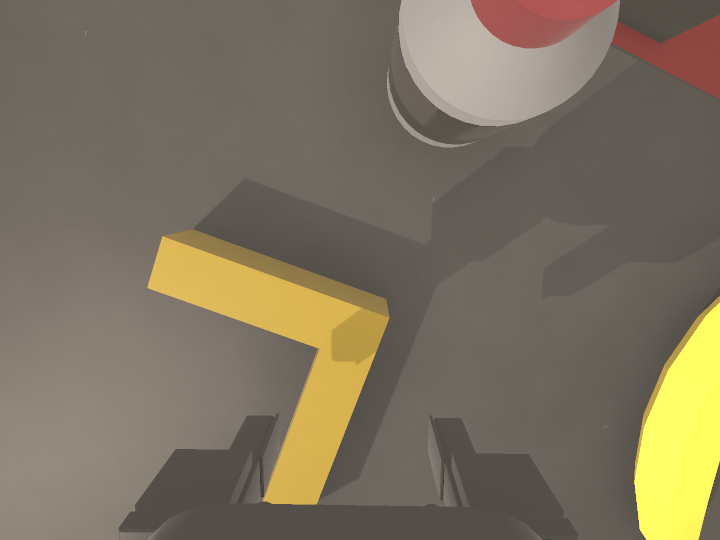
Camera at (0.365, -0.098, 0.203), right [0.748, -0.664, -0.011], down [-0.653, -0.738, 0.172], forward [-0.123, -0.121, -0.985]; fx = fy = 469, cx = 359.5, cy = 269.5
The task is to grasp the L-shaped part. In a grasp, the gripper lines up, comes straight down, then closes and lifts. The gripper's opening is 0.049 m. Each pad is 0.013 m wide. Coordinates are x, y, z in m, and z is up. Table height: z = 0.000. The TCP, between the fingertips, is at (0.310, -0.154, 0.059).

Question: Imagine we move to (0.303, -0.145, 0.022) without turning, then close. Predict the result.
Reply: It's held firmly, and lifts cleanly.

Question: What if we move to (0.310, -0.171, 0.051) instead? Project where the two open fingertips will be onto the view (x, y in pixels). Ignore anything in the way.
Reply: (316, 452) and (456, 454)

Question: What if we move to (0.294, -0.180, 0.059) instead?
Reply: (296, 512) and (440, 514)

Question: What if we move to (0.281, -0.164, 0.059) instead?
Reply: (237, 500) and (381, 502)

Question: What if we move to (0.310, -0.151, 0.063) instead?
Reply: (271, 429) and (423, 431)
